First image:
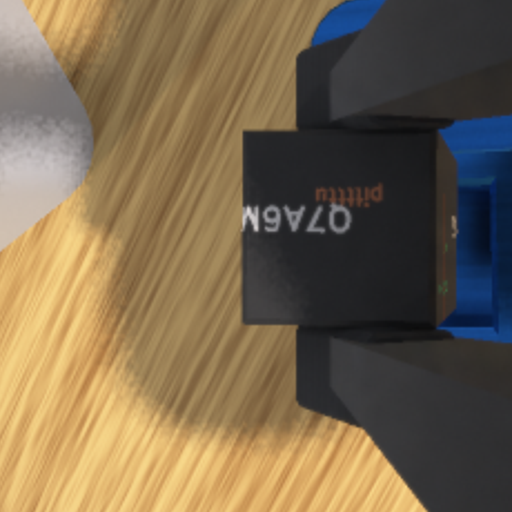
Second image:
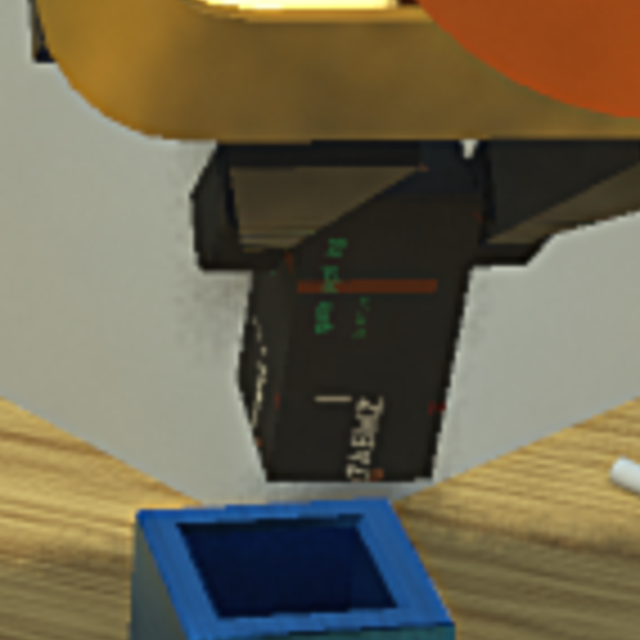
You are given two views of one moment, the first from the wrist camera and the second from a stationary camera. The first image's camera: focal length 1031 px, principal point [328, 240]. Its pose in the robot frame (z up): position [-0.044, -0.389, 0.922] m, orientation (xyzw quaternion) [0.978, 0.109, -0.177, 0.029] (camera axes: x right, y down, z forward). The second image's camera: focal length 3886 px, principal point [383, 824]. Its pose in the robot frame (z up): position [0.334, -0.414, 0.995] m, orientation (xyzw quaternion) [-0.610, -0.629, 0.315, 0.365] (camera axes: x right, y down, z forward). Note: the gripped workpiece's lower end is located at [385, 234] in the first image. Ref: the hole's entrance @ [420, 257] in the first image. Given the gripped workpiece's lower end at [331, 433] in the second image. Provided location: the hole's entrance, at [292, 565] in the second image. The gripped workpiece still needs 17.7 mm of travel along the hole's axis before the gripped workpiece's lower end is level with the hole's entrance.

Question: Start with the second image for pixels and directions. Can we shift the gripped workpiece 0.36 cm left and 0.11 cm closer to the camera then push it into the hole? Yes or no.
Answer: No. Tilt the gripped workpiece's tail end 4 deg left and 10 deg farther from the camera, pivoting on its tip. Then make that move, and slide it straight in.
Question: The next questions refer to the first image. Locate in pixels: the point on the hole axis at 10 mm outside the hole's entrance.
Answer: [402, 259]
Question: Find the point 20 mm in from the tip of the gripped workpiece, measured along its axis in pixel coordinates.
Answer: [365, 231]
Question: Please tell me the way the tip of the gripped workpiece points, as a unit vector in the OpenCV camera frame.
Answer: [0.17, 0.01, 0.98]
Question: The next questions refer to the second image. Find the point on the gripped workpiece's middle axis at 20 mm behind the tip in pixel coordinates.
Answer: [355, 297]
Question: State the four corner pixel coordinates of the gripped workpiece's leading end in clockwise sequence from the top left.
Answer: [241, 387], [391, 386], [423, 480], [270, 483]
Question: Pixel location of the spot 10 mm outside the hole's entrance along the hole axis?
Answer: [297, 492]
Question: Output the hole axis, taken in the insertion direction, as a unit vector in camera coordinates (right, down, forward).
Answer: [-0.07, 0.84, 0.54]
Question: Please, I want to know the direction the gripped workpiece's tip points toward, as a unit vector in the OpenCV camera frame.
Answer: [-0.15, 0.73, 0.67]
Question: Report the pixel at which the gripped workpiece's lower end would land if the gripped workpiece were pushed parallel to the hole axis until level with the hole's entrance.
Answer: [322, 563]
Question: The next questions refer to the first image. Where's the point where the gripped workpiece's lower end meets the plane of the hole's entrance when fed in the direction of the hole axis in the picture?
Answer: [419, 233]
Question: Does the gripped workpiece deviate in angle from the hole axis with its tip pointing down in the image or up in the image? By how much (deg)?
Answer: 1 deg down
